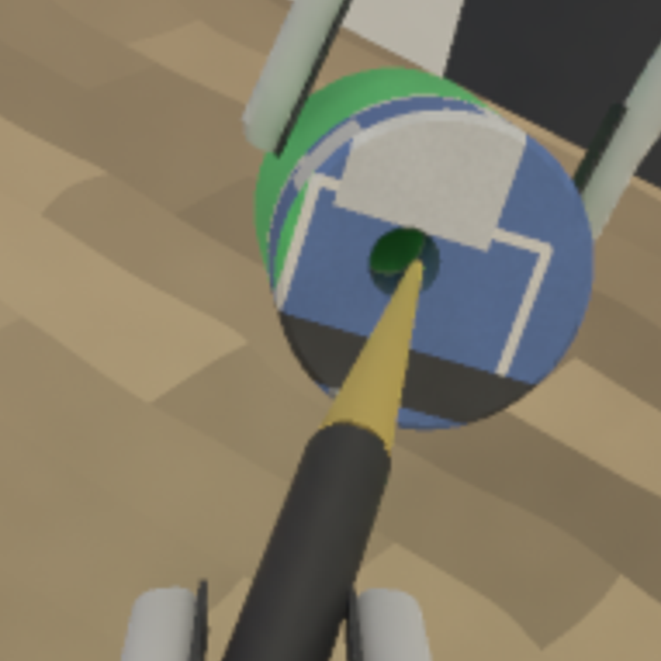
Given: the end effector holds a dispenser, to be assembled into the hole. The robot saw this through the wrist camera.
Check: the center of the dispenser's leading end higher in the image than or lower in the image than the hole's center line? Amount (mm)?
1.3 mm higher
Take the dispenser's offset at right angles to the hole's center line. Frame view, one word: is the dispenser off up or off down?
up
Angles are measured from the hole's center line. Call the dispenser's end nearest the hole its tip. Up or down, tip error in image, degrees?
Up 16°
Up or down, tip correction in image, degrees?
Down 16°
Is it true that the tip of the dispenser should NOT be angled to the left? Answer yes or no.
no
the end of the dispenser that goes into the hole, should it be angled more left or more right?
left
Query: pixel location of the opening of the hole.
[404, 263]
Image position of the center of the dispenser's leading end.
[416, 267]
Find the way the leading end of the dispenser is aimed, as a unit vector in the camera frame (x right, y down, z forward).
[0.23, -0.64, 0.73]
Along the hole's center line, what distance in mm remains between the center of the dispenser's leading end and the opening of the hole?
7.7 mm
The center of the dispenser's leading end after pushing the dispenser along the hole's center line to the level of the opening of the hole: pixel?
[405, 250]
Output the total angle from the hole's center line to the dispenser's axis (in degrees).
24
